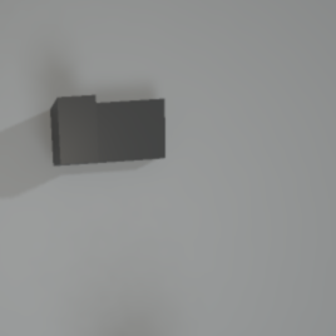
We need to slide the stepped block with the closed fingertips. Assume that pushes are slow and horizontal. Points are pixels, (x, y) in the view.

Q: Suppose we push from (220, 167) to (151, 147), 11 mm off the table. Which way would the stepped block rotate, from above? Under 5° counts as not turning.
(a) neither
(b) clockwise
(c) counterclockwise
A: a
